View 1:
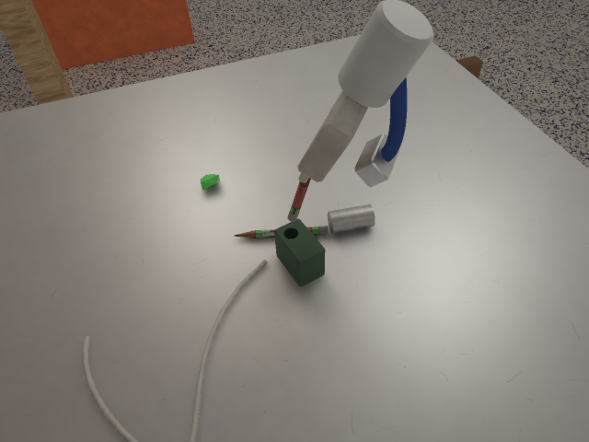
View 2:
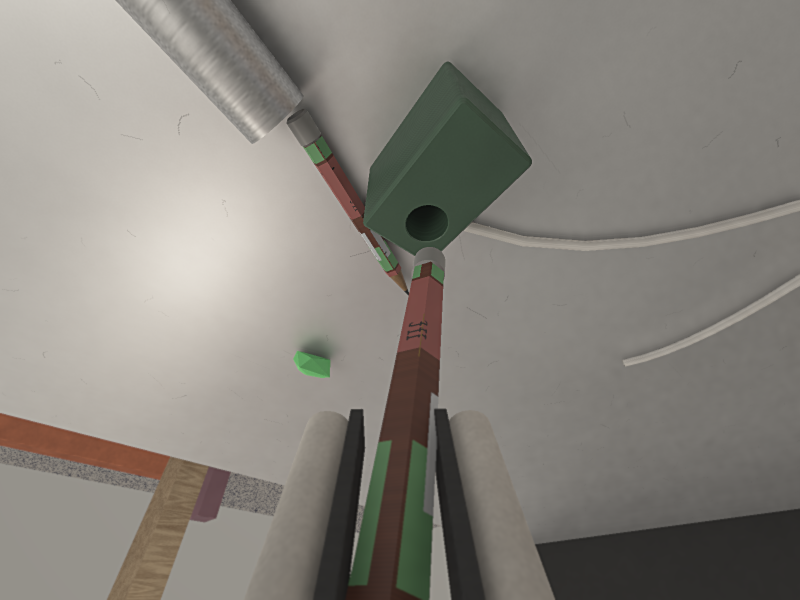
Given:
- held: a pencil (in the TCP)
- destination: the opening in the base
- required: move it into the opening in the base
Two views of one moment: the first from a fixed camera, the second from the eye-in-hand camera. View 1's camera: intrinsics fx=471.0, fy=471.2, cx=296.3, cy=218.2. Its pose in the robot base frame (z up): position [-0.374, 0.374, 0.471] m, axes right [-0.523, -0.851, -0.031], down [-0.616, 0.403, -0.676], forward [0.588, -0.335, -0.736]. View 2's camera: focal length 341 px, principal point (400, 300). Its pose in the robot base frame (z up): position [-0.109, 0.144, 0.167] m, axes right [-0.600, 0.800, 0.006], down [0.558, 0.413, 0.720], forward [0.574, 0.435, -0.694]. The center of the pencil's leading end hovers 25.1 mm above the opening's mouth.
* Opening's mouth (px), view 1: (290, 233)
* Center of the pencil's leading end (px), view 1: (291, 219)
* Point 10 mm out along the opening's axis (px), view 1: (290, 227)
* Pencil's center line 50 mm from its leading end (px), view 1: (302, 187)
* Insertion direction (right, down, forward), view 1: [0.03, 0.68, 0.74]
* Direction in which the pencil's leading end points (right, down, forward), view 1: [-0.24, 0.68, 0.69]
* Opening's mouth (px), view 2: (427, 224)
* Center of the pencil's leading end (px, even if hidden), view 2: (429, 260)
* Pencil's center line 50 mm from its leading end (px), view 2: (417, 353)
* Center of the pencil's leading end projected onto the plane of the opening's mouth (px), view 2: (425, 220)
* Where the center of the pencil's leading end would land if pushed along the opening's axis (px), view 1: (292, 233)
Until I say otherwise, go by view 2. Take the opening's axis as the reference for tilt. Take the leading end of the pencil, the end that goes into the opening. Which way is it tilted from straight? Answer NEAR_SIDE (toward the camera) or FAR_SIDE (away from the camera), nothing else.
FAR_SIDE
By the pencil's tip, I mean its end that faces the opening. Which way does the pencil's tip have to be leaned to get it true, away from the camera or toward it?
Toward
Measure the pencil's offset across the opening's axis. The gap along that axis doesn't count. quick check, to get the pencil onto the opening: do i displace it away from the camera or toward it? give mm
away from the camera, 2.1 mm
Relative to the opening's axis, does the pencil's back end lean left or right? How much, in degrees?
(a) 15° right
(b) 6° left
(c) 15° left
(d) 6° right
b
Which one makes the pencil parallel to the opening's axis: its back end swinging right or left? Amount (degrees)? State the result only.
Right, 6°
